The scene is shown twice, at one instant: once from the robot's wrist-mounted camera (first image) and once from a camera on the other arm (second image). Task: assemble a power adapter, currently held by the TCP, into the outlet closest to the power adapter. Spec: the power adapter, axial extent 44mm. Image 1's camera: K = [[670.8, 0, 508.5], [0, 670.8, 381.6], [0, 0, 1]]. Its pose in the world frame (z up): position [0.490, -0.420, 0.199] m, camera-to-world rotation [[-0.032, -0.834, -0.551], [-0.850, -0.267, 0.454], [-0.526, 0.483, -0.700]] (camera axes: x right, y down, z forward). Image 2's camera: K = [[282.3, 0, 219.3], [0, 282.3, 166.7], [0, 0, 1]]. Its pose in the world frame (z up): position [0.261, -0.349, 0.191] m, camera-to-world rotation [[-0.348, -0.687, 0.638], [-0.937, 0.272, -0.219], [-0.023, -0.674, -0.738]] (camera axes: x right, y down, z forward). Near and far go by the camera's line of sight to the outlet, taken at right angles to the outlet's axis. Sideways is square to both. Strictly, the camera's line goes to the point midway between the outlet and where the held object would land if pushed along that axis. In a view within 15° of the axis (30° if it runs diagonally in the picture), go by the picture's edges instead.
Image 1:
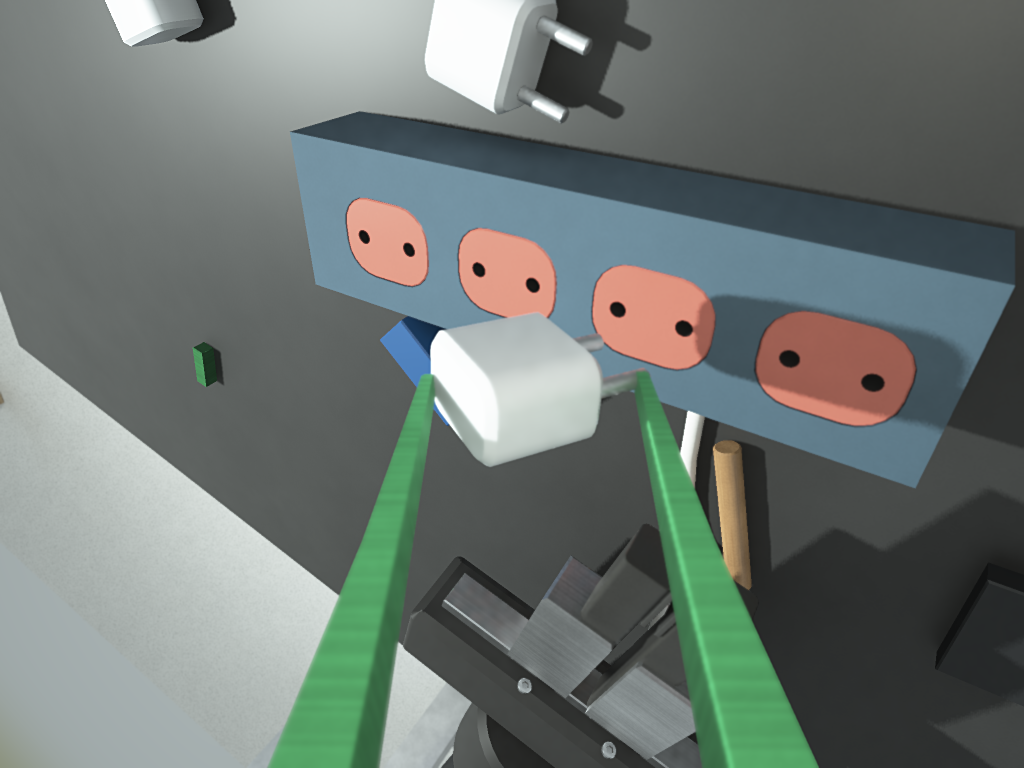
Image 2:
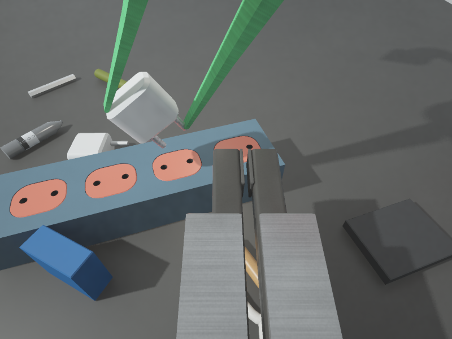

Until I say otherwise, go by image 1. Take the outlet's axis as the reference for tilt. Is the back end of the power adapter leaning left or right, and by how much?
Left, 28.3°
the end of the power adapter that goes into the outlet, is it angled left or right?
right
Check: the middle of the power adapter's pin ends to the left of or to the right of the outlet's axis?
right
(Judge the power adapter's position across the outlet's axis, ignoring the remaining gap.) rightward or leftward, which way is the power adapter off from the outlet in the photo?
rightward
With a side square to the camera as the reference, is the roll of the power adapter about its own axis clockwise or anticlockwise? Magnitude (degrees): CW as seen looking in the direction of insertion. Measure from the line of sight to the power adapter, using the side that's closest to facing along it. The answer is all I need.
35.3° clockwise
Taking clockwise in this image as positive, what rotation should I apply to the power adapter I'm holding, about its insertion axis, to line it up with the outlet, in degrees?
+1.6°
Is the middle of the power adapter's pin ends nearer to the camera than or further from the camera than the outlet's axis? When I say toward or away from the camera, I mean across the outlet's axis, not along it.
nearer
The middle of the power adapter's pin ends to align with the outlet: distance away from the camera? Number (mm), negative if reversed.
2.0
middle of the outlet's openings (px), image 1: [650, 318]
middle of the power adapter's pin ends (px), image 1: [622, 358]
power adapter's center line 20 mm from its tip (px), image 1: [551, 375]
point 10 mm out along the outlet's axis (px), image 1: [635, 335]
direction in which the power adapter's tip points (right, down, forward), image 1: [0.89, -0.21, 0.41]
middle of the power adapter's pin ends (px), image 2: [175, 137]
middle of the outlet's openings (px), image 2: [177, 164]
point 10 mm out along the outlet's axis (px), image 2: [175, 154]
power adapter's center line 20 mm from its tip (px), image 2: [154, 119]
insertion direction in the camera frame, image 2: [0.02, 0.67, 0.74]
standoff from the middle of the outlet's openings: 23.7 mm
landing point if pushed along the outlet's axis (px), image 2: [179, 162]
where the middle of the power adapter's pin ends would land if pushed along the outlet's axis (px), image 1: [658, 317]
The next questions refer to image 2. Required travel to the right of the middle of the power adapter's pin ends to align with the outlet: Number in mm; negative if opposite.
-2.1
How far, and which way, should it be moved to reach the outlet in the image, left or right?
2.1 mm left
